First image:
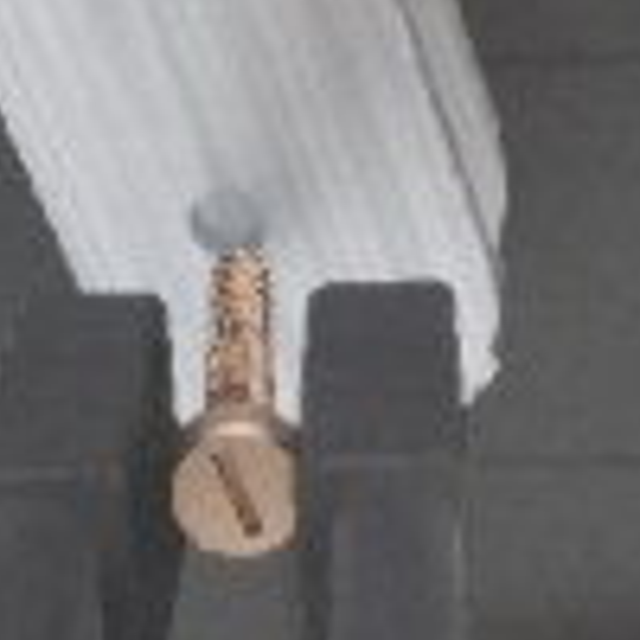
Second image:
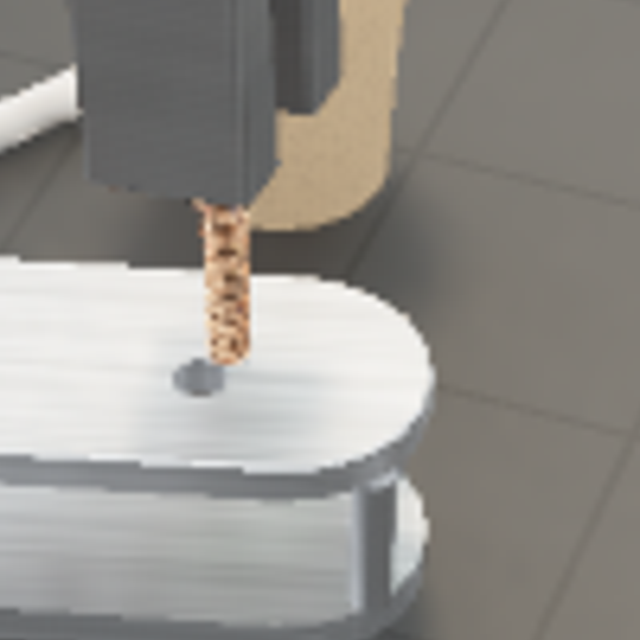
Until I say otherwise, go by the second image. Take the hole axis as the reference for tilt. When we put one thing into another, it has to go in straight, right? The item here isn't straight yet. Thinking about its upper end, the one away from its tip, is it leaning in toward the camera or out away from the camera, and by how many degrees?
Out away from the camera, 9 degrees.

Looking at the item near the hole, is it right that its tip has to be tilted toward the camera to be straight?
No

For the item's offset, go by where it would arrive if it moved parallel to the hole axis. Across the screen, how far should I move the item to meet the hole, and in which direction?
3 mm to the left

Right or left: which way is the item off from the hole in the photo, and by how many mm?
Right, 3 mm
